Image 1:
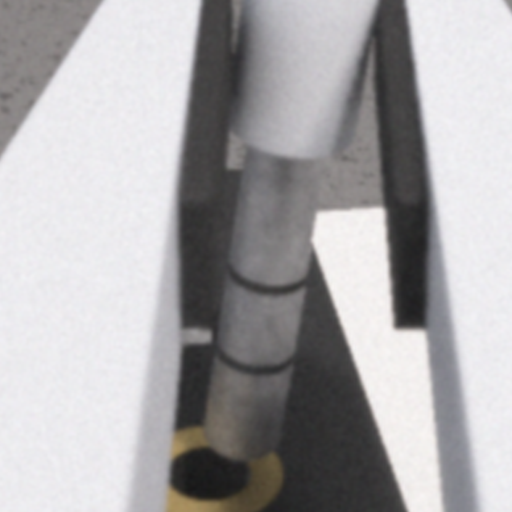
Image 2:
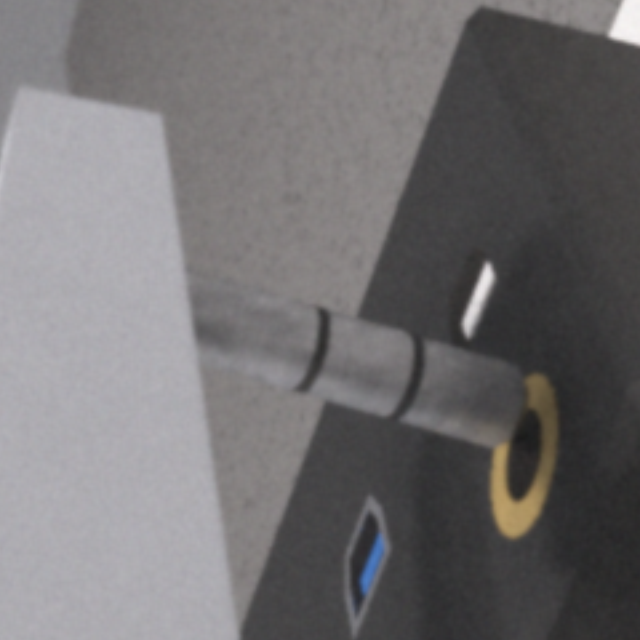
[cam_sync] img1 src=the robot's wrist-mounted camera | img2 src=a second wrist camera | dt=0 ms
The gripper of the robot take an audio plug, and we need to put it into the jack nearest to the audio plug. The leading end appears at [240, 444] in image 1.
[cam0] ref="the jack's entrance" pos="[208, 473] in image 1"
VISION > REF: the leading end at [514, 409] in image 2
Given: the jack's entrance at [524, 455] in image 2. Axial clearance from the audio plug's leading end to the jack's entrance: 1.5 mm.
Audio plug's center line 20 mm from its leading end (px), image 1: [273, 235]
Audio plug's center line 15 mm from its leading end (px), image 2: [331, 355]
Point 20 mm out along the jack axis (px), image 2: [268, 402]
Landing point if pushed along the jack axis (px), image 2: [532, 412]
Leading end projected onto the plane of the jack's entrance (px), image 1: [239, 459]
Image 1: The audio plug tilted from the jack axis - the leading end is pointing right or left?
Left
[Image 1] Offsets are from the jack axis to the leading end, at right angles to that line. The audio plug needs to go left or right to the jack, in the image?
Left
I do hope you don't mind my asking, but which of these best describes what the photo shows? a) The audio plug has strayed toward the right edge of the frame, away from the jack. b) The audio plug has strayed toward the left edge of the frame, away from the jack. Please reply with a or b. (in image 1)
a
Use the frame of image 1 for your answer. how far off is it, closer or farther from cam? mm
farther, 2 mm
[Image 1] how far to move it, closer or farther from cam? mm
closer, 2 mm
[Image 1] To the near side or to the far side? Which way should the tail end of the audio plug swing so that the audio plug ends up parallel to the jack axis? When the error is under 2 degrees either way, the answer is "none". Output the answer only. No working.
none
